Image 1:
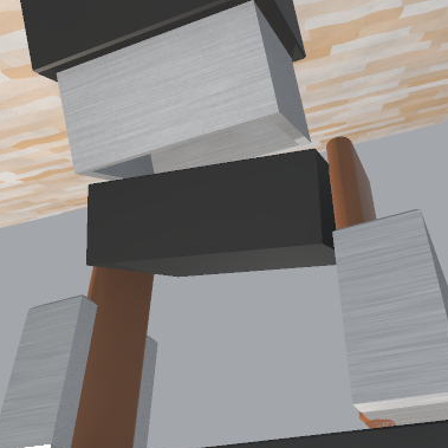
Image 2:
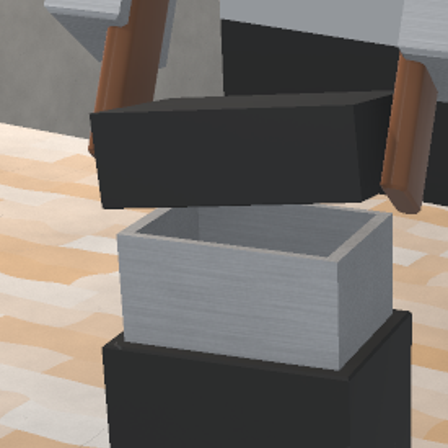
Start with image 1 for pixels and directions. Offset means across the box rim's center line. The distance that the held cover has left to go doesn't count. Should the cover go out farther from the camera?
No

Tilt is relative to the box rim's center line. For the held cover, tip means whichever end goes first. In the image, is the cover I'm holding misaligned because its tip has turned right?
Yes

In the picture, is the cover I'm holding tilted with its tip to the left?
No

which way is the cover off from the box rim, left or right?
right

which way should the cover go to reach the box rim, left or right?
left

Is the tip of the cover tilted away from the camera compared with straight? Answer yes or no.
yes
